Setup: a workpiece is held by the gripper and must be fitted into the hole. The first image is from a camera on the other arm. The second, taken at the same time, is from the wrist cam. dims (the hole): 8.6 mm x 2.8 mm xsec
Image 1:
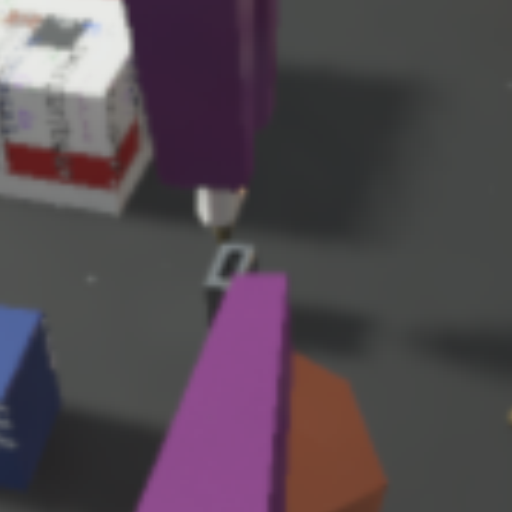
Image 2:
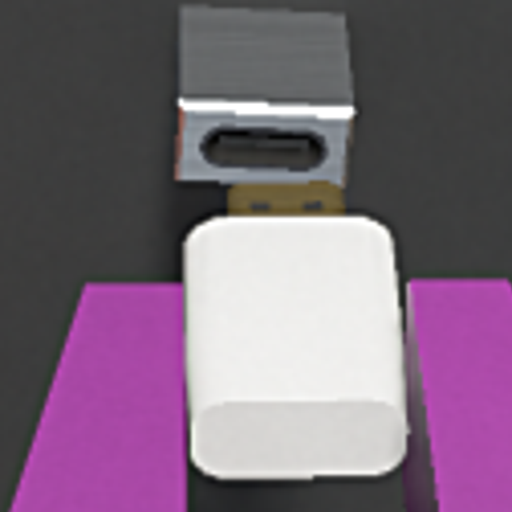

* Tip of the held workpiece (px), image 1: (225, 232)
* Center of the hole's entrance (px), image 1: (230, 264)
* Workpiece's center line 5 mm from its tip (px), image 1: (224, 212)
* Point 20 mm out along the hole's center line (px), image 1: (225, 184)
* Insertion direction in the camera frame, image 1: [-0.02, 0.81, 0.58]
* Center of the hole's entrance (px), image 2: (263, 148)
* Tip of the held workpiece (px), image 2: (284, 194)
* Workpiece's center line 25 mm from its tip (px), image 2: (297, 421)
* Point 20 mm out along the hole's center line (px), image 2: (271, 315)
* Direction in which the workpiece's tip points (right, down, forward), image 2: [-0.02, -0.51, 0.86]
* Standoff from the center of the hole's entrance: 7.1 mm
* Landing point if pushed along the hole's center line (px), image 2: (281, 138)
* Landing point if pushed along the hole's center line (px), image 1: (228, 259)

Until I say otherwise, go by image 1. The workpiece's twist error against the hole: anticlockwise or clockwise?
The twist error is anticlockwise.

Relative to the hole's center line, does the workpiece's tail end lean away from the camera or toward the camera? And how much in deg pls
0 degrees

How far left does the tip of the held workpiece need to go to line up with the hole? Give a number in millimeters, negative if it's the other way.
-0.5

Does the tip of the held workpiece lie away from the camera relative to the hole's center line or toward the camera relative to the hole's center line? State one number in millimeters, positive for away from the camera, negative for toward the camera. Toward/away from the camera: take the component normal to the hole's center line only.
1.5
